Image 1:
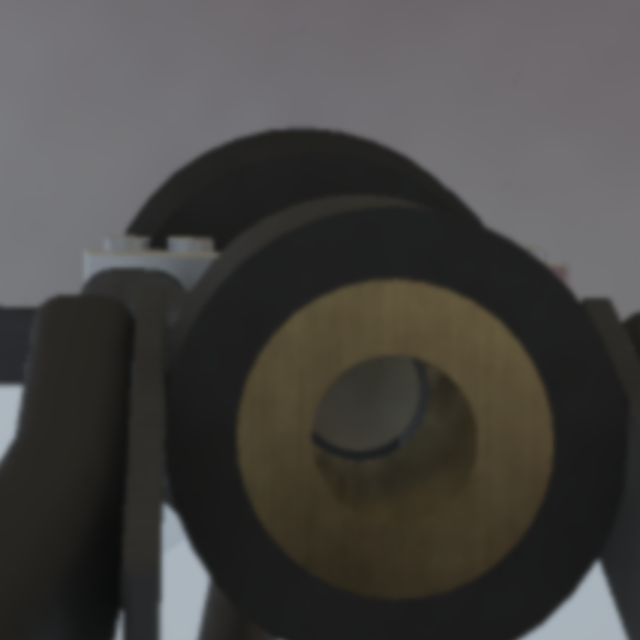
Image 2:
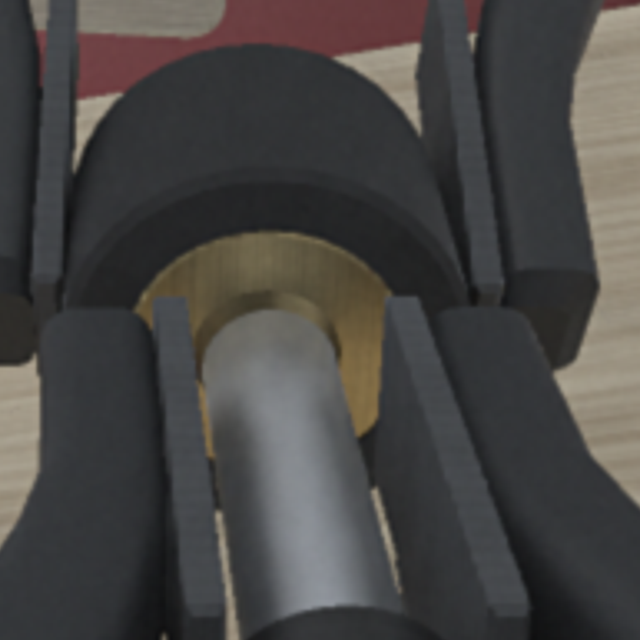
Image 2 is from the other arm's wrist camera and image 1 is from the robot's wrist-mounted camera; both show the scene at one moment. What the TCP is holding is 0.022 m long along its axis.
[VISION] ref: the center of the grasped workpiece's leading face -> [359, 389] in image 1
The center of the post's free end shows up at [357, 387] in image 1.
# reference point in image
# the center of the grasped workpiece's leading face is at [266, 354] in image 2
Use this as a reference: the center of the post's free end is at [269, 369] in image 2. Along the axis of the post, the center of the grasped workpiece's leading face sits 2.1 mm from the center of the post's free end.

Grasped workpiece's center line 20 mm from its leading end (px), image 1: [391, 434]
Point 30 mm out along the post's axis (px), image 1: [386, 426]
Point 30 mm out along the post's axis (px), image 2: [233, 191]
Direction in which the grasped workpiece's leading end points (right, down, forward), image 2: [-0.05, 0.40, -0.91]
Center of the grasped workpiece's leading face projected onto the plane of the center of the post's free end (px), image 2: [269, 369]
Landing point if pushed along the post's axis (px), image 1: [357, 387]
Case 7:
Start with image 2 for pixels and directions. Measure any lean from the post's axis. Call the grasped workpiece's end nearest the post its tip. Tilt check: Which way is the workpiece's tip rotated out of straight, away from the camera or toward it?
The tip is rotated 3° away from the camera.
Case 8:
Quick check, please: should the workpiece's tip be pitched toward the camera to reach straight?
Yes
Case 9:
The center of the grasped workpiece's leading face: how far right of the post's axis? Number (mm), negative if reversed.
0
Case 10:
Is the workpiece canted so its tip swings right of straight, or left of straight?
Left
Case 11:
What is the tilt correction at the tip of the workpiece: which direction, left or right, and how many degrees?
Right, 3°
